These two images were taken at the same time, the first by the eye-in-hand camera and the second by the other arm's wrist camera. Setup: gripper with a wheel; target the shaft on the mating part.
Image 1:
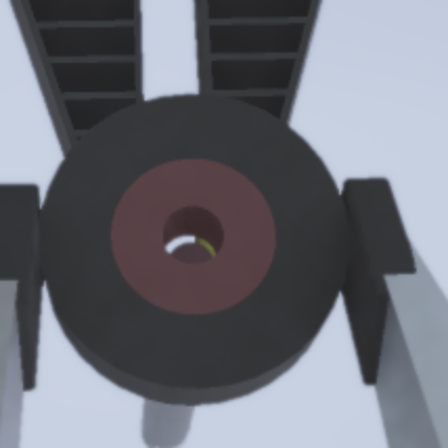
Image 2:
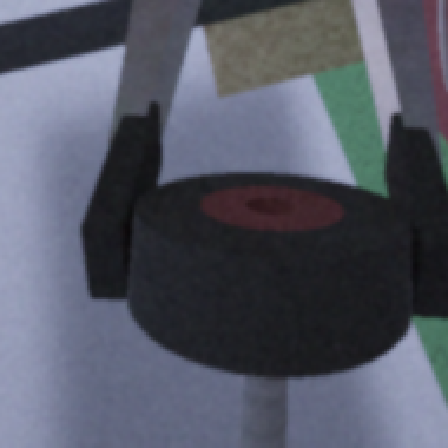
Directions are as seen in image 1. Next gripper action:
It's lined up and straight, so slide it straight on.
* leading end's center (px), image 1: (189, 263)
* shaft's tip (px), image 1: (190, 264)
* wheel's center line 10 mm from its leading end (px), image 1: (192, 241)
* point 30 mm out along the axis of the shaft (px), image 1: (201, 192)
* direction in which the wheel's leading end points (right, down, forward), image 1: [0.02, 0.32, 0.95]
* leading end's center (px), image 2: (268, 299)
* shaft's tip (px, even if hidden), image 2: (266, 315)
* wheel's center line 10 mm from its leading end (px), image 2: (271, 226)
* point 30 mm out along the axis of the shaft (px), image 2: (272, 105)
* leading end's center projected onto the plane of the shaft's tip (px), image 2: (268, 314)
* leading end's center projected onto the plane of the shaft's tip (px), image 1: (188, 267)
